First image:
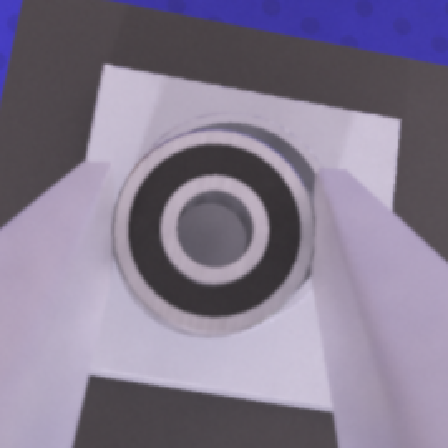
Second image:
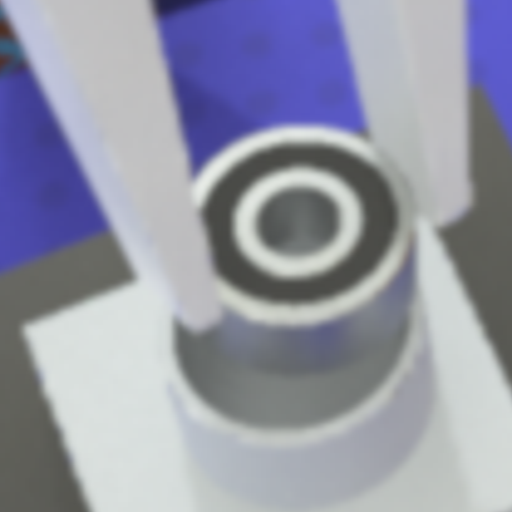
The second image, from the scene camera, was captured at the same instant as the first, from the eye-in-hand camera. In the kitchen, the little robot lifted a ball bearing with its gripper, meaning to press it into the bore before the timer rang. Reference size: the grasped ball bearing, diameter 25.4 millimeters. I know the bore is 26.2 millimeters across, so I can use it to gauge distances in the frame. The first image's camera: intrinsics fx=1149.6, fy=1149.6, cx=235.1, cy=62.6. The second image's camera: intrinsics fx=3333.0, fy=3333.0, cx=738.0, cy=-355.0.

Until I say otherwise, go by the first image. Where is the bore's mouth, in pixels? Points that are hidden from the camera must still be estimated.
(233, 215)
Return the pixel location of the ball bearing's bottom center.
(209, 239)
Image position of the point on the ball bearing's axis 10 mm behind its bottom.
(214, 229)
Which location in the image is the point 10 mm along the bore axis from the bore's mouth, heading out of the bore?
(247, 201)
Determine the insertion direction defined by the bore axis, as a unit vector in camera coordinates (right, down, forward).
[-0.17, 0.31, 0.93]
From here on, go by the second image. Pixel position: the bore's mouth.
(291, 322)
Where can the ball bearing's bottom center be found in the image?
(302, 276)
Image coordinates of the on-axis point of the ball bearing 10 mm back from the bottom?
(298, 223)
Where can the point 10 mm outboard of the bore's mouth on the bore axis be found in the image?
(281, 276)
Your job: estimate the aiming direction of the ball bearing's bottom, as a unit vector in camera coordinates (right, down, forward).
[-0.05, 0.70, 0.71]
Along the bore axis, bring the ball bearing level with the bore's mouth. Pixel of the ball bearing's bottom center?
(304, 282)
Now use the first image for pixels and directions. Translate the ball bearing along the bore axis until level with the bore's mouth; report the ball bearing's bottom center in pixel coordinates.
(207, 241)
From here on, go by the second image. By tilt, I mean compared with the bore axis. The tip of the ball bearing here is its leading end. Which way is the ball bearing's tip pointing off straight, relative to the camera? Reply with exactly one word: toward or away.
toward
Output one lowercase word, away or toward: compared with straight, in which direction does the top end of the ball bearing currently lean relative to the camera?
away
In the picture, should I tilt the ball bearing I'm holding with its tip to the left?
No
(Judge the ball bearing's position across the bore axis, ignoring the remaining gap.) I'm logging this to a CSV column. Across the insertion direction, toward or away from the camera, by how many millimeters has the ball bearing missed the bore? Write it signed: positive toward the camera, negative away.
-4
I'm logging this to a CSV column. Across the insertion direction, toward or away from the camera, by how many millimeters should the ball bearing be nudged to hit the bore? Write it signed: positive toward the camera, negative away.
4
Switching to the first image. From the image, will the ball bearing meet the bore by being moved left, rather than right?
No
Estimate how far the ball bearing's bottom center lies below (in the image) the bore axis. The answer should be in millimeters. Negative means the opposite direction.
4
